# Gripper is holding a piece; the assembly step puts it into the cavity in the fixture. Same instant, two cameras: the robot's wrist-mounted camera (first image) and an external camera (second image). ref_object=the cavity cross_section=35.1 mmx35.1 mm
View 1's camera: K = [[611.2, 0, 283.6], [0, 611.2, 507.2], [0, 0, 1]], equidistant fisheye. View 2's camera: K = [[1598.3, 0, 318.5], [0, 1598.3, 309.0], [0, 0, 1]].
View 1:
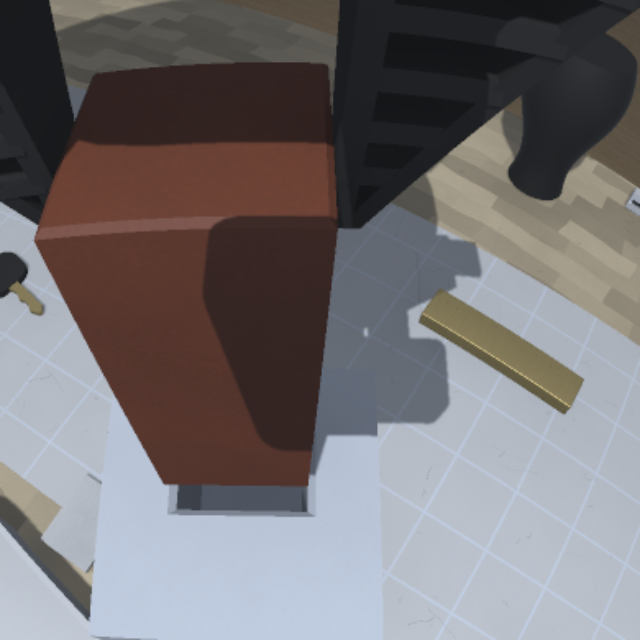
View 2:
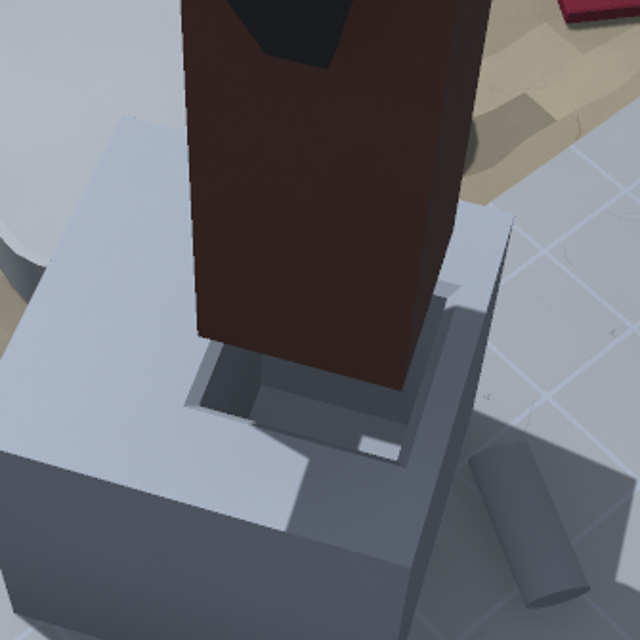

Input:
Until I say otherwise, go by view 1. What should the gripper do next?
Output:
It's lined up and straight, so slide it straight in.
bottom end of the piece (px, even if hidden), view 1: [238, 421]
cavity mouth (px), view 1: [243, 446]
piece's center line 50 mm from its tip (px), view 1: [219, 300]
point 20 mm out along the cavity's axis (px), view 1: [238, 415]
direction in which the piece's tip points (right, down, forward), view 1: [0.00, 0.29, 0.96]
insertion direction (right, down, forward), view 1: [-0.01, 0.29, 0.96]
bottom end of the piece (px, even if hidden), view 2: [328, 284]
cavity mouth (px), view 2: [326, 344]
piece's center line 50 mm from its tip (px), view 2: [342, 75]
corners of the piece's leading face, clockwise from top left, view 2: [266, 189], [446, 235], [397, 388], [205, 336]
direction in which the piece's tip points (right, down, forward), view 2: [-0.03, 0.57, 0.82]
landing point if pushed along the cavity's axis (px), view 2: [325, 342]
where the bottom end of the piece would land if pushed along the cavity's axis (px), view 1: [242, 447]
